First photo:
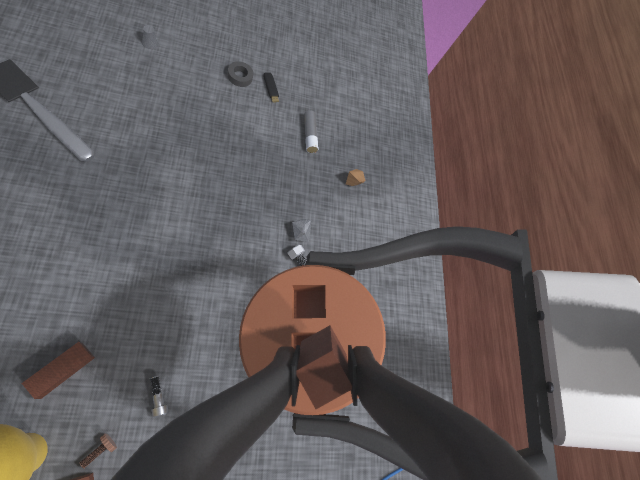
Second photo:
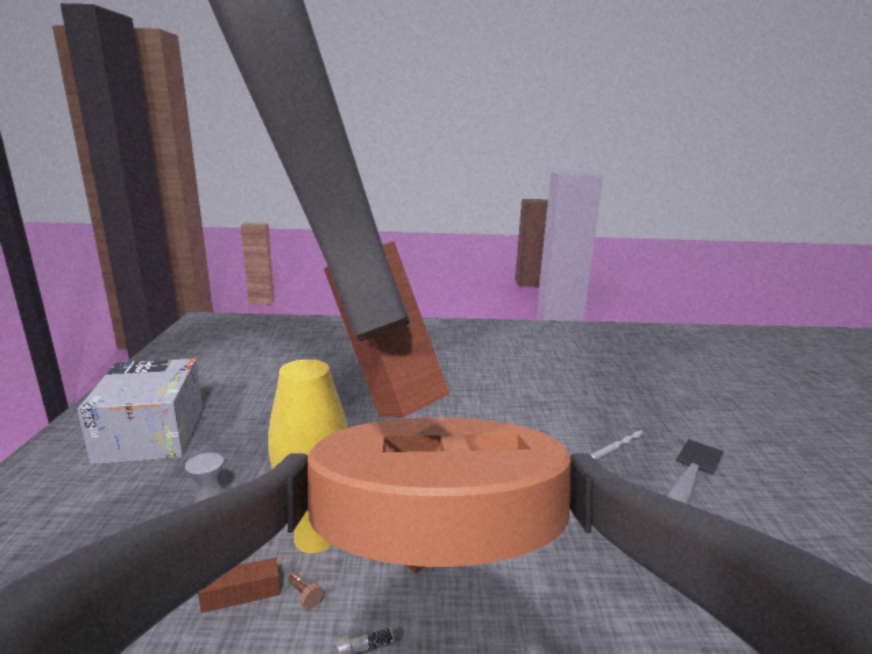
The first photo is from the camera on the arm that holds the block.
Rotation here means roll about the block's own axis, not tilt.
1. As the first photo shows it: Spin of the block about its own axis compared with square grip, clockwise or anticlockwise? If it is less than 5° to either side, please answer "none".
anticlockwise

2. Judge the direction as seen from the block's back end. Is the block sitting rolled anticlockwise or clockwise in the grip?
anticlockwise

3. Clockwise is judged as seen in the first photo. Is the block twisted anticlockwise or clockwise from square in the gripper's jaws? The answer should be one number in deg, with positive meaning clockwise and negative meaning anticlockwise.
-29
